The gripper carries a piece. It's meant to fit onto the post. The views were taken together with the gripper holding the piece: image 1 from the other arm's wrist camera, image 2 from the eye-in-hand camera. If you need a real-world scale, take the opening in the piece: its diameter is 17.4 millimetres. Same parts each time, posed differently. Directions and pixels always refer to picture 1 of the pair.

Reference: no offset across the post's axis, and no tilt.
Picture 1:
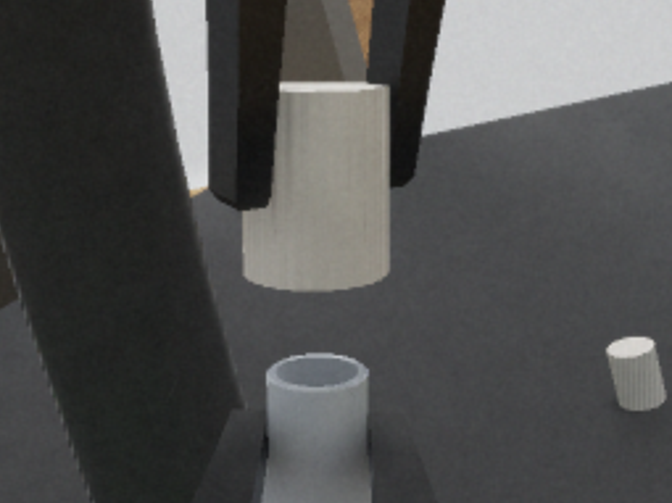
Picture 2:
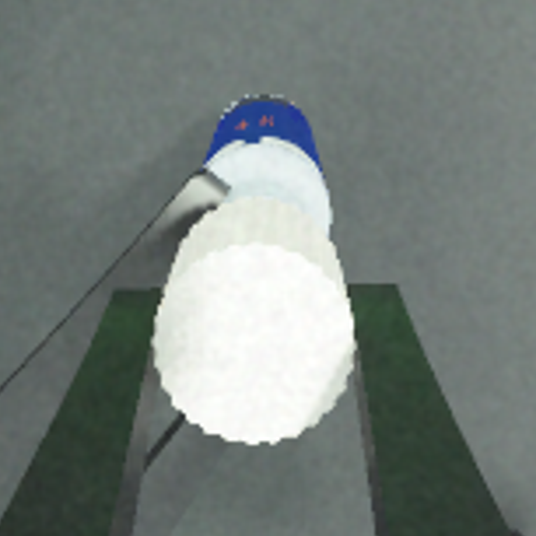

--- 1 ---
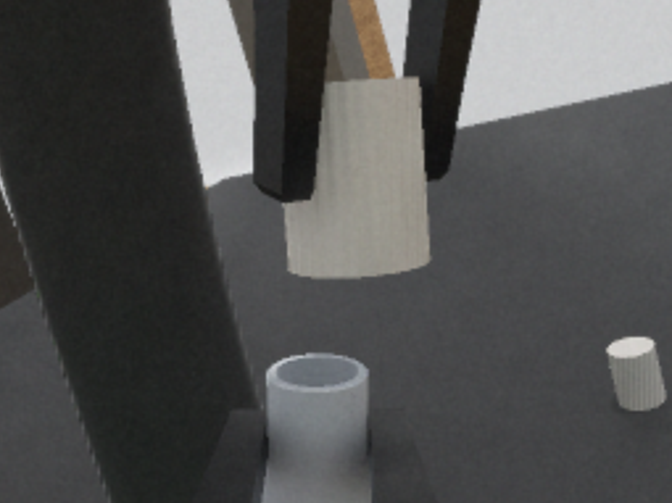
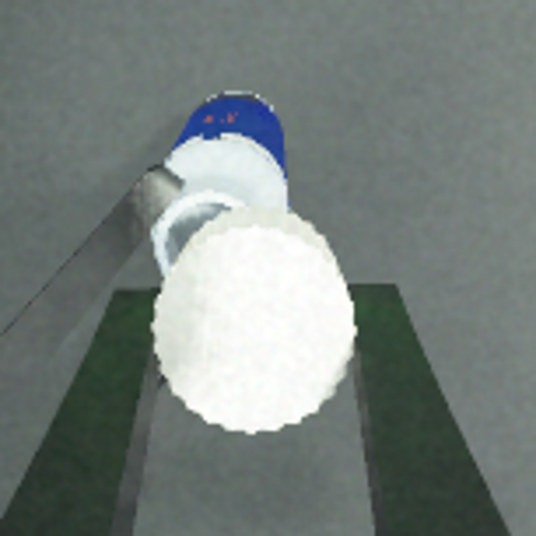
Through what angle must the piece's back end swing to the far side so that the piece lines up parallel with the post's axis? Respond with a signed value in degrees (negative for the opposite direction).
-5
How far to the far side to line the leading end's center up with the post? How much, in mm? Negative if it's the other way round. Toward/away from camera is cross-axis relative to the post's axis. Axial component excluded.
-3
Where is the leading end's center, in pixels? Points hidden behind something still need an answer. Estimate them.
[359, 264]
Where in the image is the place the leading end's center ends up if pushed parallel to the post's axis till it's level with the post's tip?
[359, 364]

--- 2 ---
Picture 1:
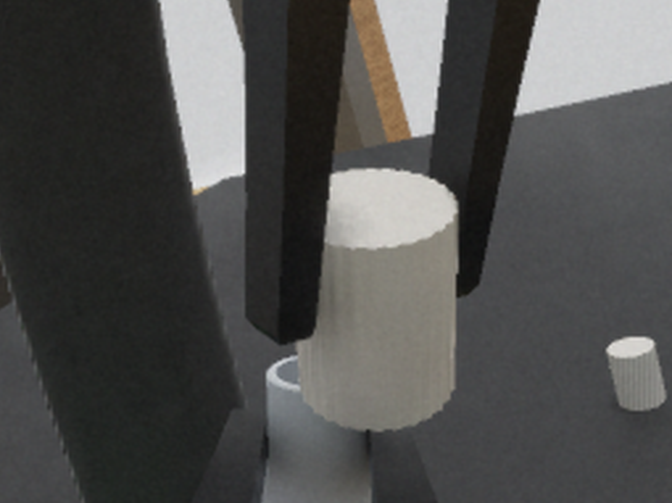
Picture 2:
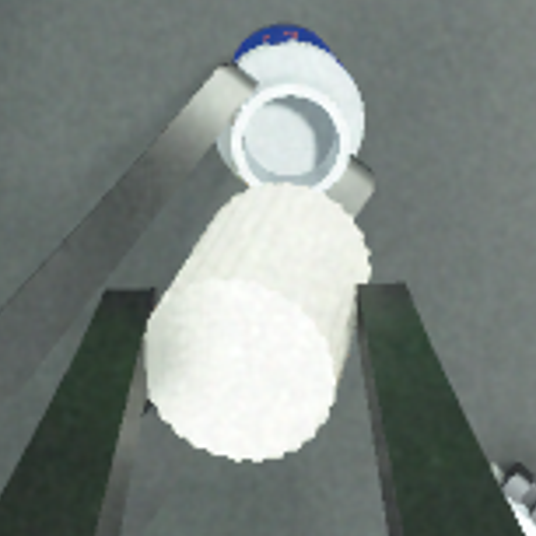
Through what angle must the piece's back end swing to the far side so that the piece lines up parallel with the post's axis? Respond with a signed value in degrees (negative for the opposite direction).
17
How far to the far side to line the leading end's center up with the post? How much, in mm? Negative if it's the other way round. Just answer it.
12
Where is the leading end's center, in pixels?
[376, 379]
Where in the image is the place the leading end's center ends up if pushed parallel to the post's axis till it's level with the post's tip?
[376, 401]

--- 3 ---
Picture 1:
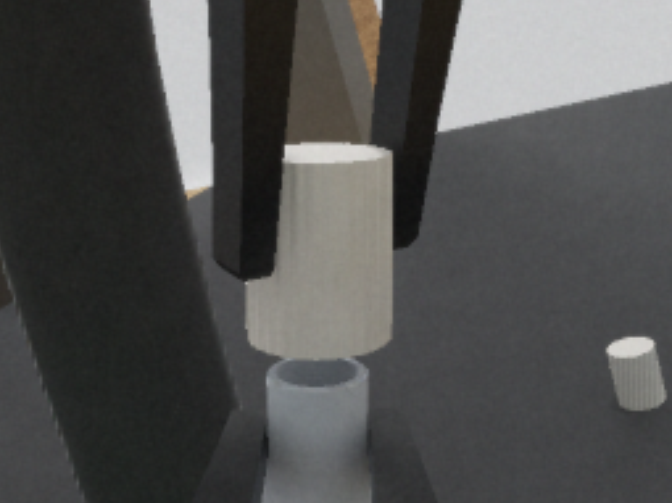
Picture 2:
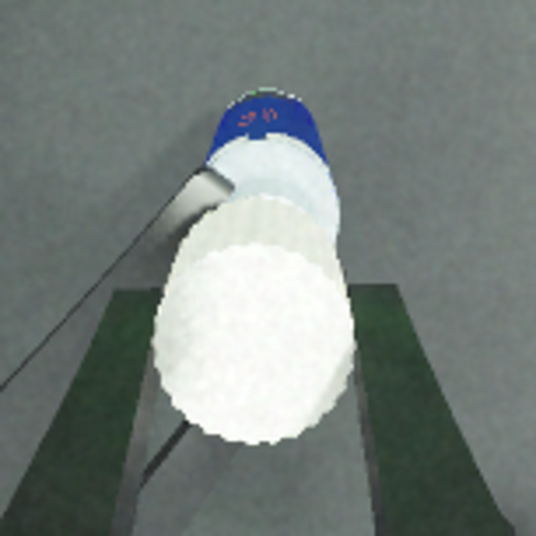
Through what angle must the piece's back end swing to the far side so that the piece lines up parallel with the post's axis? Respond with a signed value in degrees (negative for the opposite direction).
0
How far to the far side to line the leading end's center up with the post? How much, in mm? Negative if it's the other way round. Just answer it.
2
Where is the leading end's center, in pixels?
[319, 334]
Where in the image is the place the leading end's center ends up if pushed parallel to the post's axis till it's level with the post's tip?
[320, 375]

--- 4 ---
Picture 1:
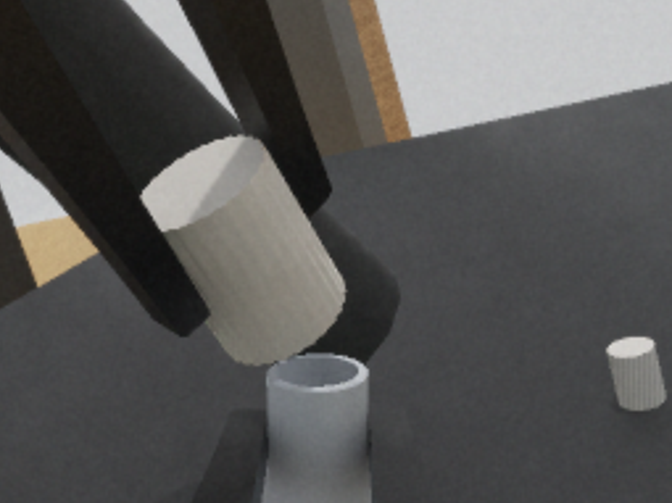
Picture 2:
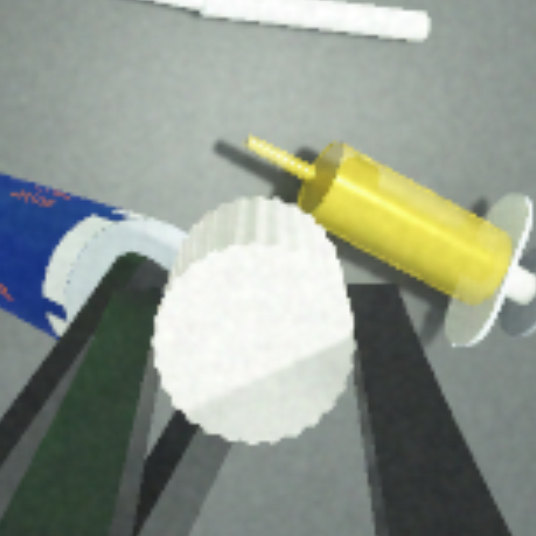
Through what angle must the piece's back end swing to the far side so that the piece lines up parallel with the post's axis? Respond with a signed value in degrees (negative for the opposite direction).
22
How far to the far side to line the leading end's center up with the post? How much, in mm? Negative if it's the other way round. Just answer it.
-7
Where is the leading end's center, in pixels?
[284, 313]
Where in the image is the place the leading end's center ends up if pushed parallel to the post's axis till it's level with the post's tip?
[285, 356]
